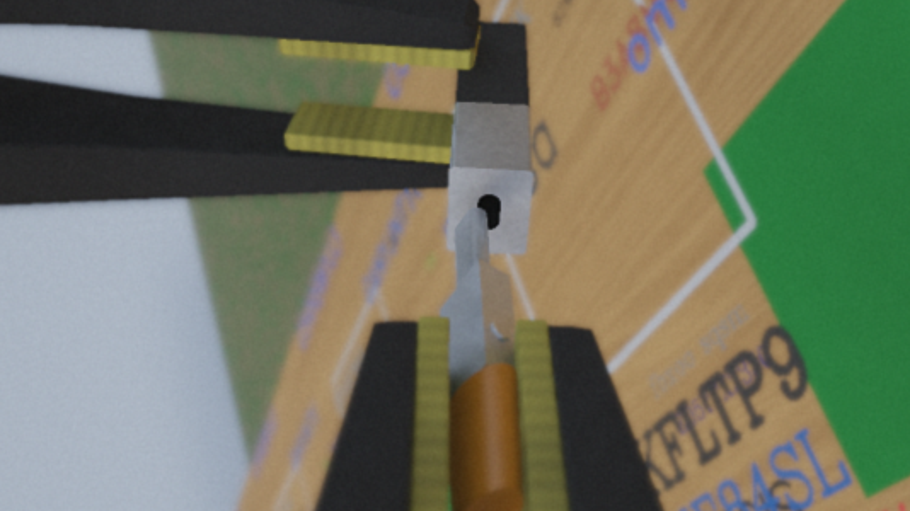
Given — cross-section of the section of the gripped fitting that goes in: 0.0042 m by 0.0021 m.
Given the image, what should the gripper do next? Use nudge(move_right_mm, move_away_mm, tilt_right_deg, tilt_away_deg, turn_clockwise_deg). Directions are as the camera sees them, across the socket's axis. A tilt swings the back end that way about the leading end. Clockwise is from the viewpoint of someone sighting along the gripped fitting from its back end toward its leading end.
nudge(1.8, 0.1, -3, 5, -30)
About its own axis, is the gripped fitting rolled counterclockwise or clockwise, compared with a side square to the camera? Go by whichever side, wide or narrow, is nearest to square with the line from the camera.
Clockwise
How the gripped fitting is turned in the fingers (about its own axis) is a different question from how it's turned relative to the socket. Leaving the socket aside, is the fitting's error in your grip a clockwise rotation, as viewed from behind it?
Yes
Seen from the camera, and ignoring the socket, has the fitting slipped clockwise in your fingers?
Yes
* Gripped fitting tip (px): x=470, y=223
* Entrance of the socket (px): x=488, y=212
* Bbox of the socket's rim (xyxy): [476, 194, 501, 230]
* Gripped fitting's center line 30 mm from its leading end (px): x=482, y=422
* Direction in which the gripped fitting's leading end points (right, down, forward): [-0.01, -0.51, 0.86]
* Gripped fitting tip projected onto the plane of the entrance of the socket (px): x=470, y=211
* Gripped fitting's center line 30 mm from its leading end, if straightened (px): x=460, y=448
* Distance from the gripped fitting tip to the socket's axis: 2 mm
